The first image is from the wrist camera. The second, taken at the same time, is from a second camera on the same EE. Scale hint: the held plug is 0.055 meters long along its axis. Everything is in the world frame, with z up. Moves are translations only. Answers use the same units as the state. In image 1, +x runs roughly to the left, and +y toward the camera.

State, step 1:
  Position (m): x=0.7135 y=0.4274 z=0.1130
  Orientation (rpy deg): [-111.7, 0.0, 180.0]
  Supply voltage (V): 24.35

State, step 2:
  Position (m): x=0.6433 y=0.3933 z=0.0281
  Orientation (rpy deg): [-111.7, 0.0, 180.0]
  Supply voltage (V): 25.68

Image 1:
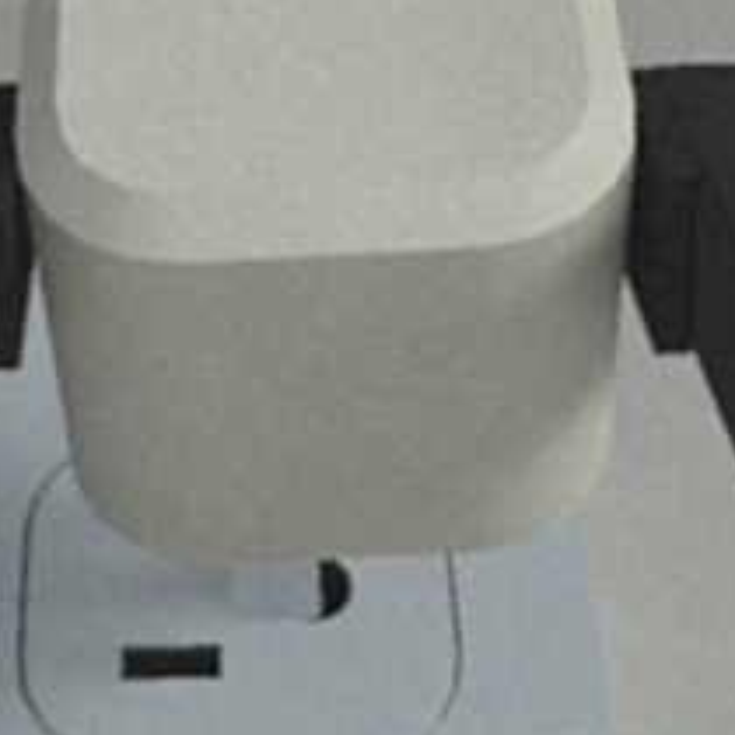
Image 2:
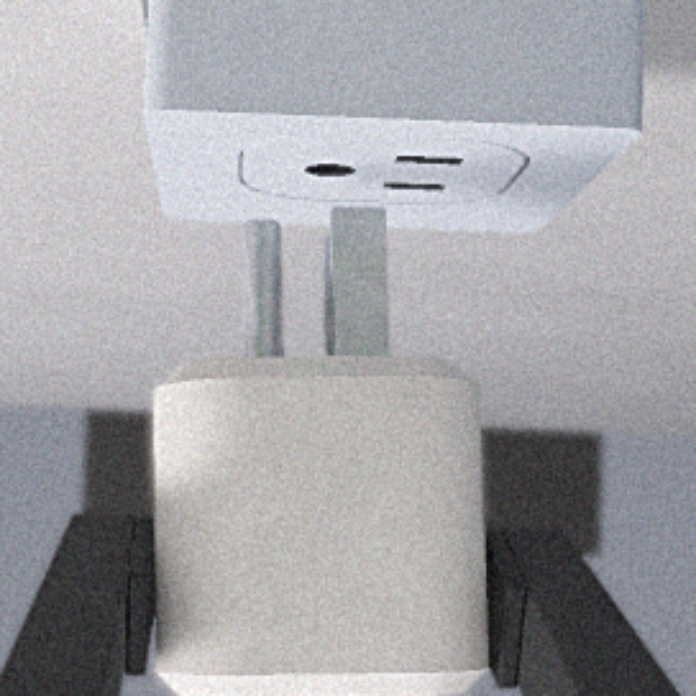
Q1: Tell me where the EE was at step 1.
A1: x=0.7135 y=0.4274 z=0.1130
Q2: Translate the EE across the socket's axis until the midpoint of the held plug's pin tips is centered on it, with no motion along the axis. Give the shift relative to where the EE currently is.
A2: x=0.0081 y=0.0001 z=0.0000
